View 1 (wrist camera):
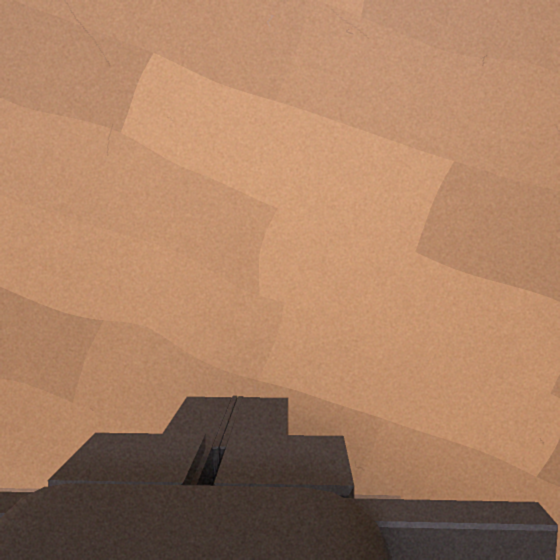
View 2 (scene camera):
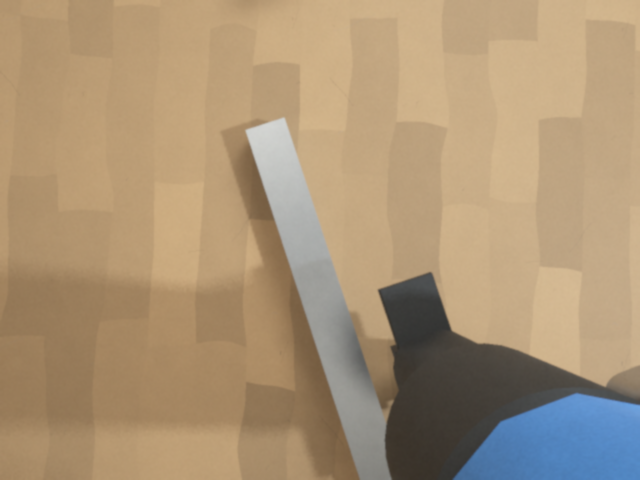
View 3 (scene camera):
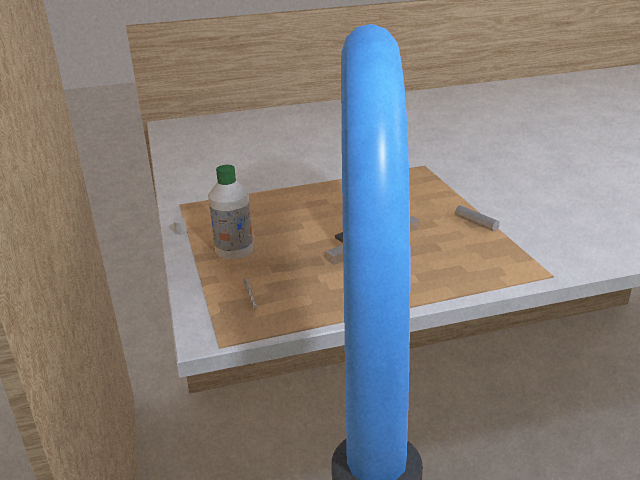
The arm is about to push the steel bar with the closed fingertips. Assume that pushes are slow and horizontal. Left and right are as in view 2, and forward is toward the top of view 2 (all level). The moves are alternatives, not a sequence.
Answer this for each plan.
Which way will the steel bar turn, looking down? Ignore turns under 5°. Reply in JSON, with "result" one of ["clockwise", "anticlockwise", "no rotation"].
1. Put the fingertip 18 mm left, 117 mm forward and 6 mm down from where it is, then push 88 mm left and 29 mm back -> {"result": "anticlockwise"}
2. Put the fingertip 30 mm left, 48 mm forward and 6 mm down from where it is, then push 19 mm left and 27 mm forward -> {"result": "no rotation"}
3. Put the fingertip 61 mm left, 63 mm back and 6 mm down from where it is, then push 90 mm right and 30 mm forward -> {"result": "anticlockwise"}
